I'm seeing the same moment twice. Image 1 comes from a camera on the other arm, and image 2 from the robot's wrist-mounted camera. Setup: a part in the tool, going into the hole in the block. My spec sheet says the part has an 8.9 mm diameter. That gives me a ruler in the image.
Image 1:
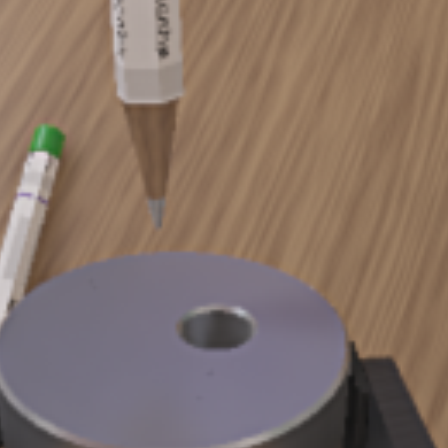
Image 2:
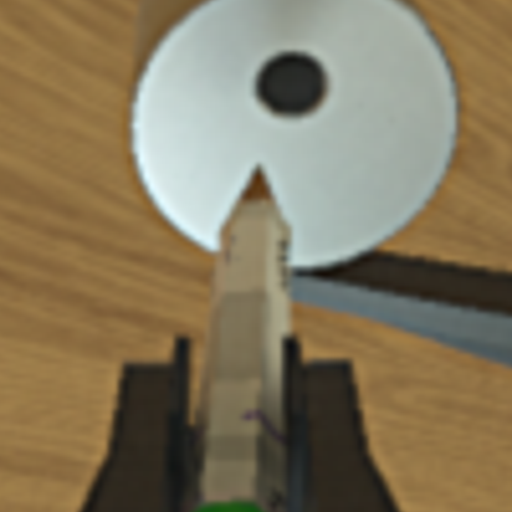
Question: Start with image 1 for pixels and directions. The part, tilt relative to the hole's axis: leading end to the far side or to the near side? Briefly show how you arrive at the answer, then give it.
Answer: If it were straight, the part would be seen about 61° from end-on
It's seen about 66° from end-on
Its tail end leans 66 - 61 = 5° to the far side, so its leading end points to the near side
So: near side
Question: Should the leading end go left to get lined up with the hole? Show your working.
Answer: Leading end at (158, 227), hole at (216, 327)
Gap along the axis ≈ 14.3 mm
Pushed straight in, it lands at (160, 312)
Its miss has a component of 55.7 px left
Scale that way ≈ 7.21 px/mm
Offset = 55.7 / 7.21 = 7.7 mm
So: no
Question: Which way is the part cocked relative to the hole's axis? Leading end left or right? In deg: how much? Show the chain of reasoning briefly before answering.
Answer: Leading end at (158, 227)
30 mm back along its center line: (145, 14)
If it were straight, that would be at (151, 19)
The difference has a component of 6.8 px left
At about 7.87 px/mm, that's 6.8 / 7.87 = 0.9 mm
Its tail end leans asin(0.9 / 30) = 2° that way, so its leading end points right
So: right, 2°
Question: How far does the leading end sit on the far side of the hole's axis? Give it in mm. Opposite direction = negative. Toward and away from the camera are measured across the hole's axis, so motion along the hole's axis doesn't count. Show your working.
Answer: Image 1: leading end at (158, 227), hole at (216, 327)
Image 2: leading end at (259, 166), hole at (292, 85)
Let g be the gap along the axis, d the offset away from image 1's camera, and s the offset to the right in image 1
s ≈ -7.7 mm
In image 1 it looks 13.8 mm out along the axis: 0.82 g + 0.58 d + 0.02 s = 13.8
In image 2 it looks -6.9 mm across the axis (right is positive): -0.89 d + 0.45 s = -6.9
Solving: g = 14.3 mm, d = 3.9 mm
So: +3.9
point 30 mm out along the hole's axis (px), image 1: (215, 134)
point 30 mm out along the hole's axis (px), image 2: (312, 167)
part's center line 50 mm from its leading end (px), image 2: (245, 355)
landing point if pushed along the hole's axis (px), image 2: (253, 128)
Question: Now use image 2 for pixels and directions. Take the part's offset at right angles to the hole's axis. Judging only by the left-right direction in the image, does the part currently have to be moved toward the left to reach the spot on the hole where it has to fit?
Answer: No
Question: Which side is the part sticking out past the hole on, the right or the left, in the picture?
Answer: left
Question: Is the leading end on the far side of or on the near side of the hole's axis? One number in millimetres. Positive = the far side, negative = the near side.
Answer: +5.5
